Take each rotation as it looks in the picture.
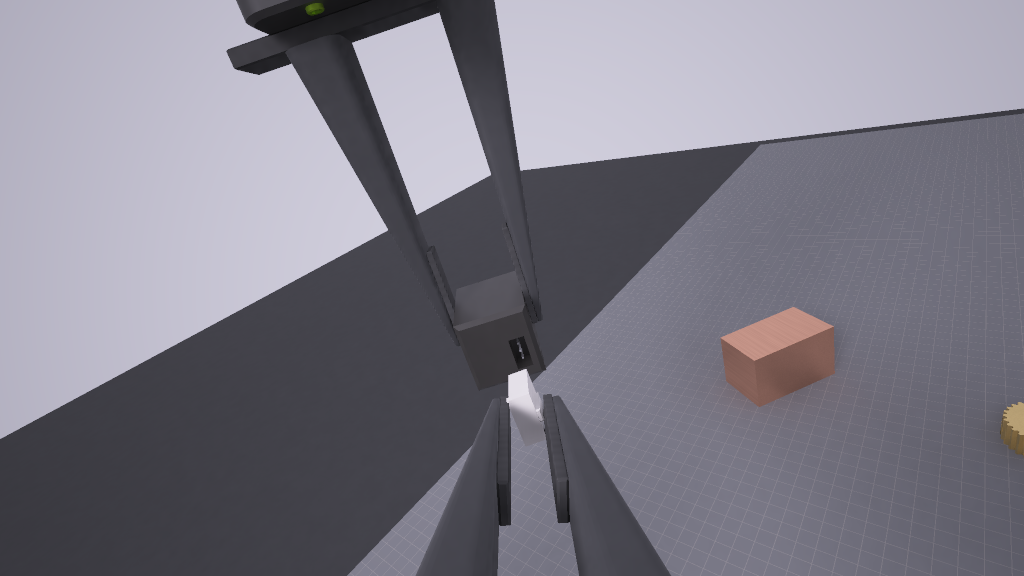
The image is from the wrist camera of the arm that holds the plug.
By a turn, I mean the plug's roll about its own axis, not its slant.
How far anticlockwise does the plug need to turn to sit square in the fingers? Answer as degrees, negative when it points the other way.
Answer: -18.2
